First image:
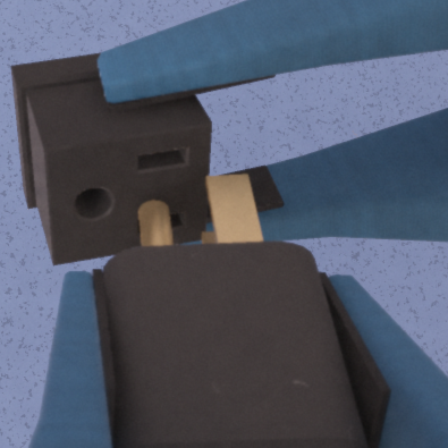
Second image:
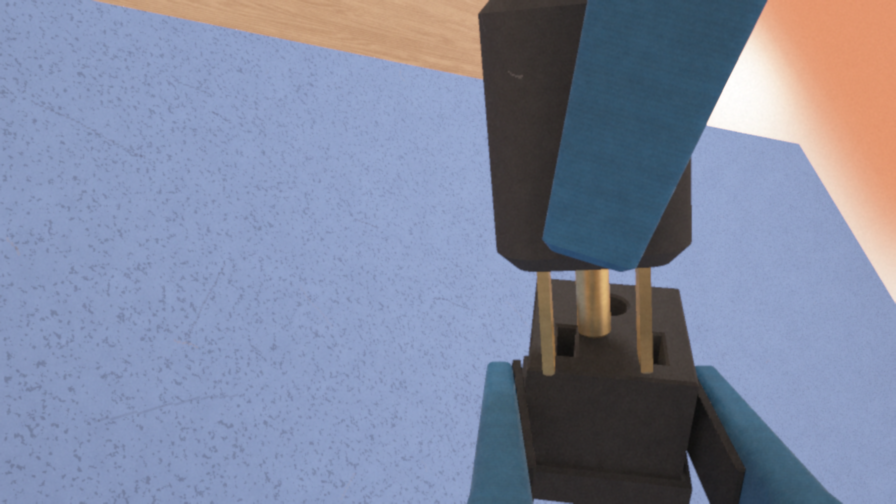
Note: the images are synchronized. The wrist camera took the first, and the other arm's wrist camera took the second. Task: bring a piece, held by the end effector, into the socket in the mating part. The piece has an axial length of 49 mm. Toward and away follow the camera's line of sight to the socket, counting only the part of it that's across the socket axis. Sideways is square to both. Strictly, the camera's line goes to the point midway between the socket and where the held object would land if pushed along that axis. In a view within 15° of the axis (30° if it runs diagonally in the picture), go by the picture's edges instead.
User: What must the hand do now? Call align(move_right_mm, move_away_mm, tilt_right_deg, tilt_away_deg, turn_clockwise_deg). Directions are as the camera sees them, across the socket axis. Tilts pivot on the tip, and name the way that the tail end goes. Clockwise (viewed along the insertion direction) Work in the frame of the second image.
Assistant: align(1.6, 9.5, 8, -10, 1)
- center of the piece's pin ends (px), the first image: (190, 207)
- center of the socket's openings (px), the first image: (130, 198)
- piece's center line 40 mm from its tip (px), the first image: (227, 438)
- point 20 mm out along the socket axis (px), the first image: (166, 286)
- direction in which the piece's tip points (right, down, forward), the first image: [-0.01, -0.69, 0.73]
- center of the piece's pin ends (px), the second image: (595, 349)
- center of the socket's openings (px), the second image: (609, 324)
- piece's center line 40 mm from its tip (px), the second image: (583, 60)
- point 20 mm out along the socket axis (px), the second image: (623, 205)
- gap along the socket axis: 1.7 mm
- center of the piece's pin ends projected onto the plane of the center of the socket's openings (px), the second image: (594, 359)
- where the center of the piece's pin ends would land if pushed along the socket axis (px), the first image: (187, 200)
